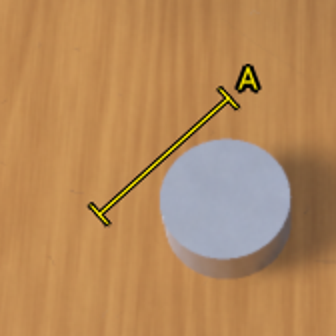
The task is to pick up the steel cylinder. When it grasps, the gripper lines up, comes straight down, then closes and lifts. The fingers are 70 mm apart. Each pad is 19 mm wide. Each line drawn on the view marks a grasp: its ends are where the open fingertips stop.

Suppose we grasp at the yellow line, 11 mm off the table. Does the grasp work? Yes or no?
No
